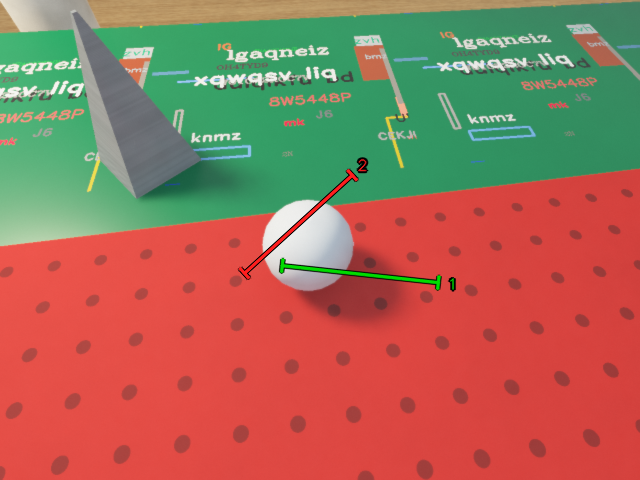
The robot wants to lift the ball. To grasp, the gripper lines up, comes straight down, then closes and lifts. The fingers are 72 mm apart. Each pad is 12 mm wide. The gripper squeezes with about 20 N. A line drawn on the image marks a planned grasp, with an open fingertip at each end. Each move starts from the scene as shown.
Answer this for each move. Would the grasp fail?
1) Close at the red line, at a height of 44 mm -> Yes.
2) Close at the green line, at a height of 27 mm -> Yes.
